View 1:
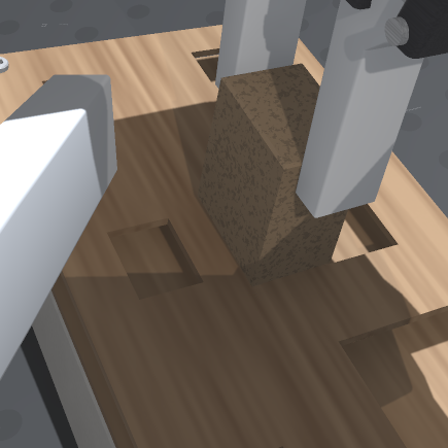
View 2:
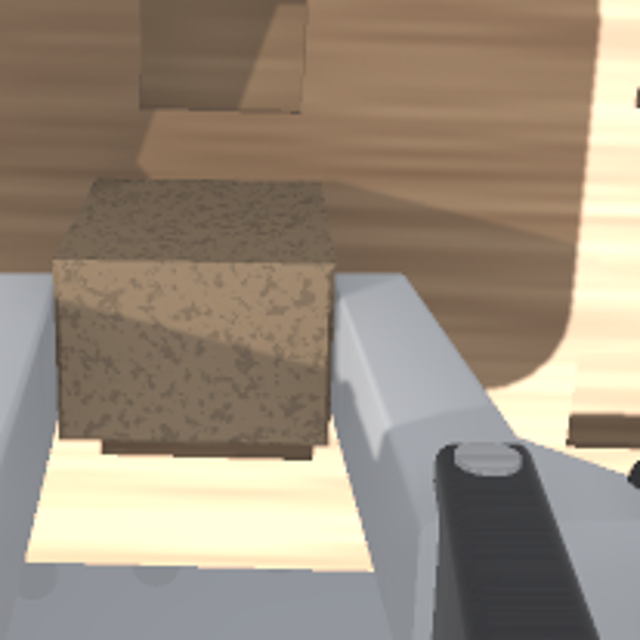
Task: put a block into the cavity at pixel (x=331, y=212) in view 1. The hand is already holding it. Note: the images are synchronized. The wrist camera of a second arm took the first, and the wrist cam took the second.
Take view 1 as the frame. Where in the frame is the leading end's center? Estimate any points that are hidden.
[262, 230]

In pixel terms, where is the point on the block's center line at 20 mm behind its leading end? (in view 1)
[278, 169]

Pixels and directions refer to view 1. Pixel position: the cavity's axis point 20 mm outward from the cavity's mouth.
[347, 150]

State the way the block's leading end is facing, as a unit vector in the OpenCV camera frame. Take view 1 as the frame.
[-0.23, 0.76, 0.61]

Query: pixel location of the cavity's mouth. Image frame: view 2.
[209, 388]

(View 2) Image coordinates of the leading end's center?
[207, 253]

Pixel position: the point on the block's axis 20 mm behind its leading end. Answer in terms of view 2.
[200, 302]

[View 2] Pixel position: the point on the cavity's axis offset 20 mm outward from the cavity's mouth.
[212, 450]

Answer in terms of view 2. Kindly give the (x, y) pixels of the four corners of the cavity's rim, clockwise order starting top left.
[102, 312], [322, 319], [312, 460], [100, 454]

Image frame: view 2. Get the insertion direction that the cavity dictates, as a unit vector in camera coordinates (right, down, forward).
[0.00, -0.31, 0.95]

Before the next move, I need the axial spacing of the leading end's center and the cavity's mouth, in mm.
1.0

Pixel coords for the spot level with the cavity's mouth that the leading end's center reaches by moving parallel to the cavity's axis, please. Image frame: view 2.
[207, 251]

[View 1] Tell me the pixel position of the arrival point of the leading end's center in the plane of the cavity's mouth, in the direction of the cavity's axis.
[261, 233]

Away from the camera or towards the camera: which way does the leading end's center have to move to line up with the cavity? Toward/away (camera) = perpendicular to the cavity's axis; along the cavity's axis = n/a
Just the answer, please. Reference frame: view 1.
away

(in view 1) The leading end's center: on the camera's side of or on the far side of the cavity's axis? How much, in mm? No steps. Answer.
12.6 mm to the camera's side

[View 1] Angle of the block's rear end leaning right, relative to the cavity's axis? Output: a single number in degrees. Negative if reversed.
2

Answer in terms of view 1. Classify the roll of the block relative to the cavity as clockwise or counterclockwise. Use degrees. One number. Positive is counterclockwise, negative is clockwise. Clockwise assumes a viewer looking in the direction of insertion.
2

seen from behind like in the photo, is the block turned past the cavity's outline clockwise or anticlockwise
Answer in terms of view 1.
anticlockwise

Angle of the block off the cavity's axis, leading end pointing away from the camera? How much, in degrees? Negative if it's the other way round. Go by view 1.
2

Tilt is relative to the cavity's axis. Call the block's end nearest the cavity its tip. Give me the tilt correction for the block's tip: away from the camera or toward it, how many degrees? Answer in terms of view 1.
Toward the camera, 2°

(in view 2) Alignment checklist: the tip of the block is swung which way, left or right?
right

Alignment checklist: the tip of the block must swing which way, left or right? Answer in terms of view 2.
left

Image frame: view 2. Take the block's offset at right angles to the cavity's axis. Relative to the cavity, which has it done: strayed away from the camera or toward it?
toward
